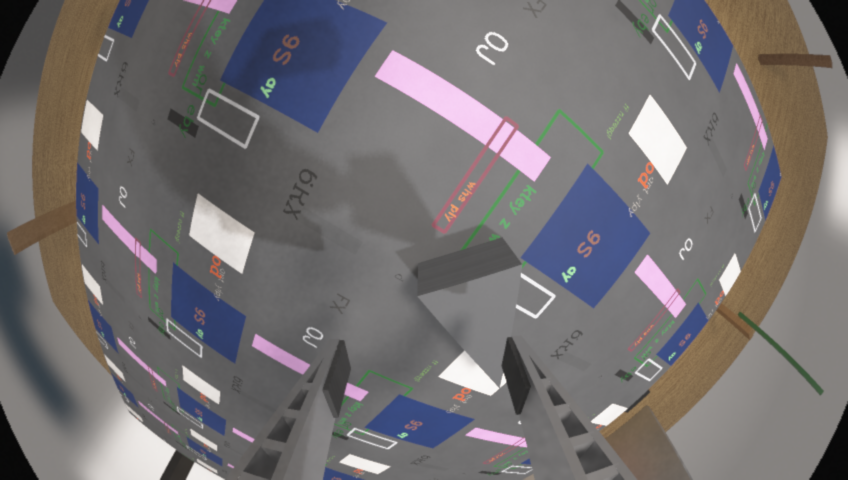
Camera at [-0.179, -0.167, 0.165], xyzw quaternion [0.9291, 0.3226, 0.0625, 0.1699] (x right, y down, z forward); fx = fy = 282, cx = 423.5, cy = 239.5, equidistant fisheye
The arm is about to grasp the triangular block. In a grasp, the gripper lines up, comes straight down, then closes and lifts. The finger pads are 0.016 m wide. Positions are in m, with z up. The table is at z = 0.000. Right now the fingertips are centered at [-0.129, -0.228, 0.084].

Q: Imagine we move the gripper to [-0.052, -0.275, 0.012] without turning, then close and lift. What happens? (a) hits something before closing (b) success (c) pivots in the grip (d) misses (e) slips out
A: b
